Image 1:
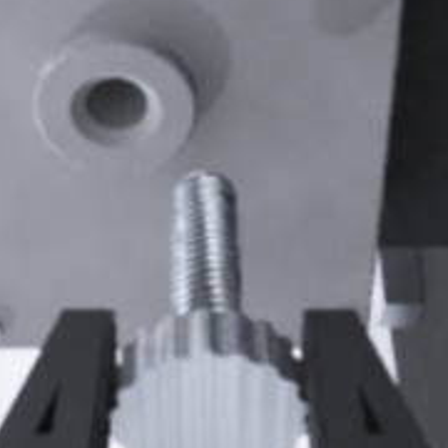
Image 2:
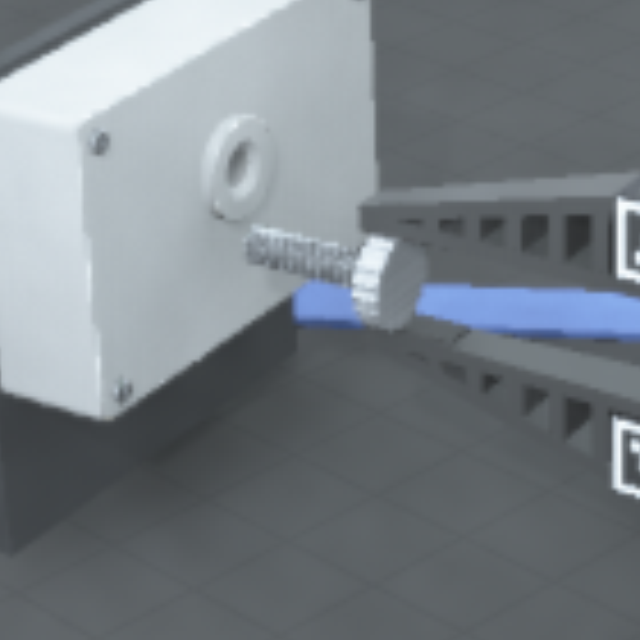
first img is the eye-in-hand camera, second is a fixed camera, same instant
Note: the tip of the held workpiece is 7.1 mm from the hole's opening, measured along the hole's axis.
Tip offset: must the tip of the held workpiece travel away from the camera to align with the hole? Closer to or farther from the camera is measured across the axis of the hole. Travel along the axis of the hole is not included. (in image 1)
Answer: No
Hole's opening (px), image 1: (115, 111)
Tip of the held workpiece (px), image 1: (205, 193)
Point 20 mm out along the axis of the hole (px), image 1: (100, 214)
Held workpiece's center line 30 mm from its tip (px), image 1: (208, 384)
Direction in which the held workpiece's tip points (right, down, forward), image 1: [-0.02, -0.47, 0.88]
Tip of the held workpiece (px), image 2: (253, 244)
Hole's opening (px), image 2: (243, 169)
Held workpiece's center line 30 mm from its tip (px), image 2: (381, 277)
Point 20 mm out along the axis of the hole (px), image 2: (326, 188)
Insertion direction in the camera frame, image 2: [-0.82, -0.27, 0.51]
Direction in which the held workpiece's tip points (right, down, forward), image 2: [-0.83, -0.28, 0.49]
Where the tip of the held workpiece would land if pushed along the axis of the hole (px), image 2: (224, 237)
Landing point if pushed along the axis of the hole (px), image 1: (205, 159)
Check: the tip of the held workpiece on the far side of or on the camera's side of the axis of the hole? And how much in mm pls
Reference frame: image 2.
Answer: Camera's side, 1.0 mm
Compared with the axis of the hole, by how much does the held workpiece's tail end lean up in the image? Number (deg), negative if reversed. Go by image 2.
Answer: 0
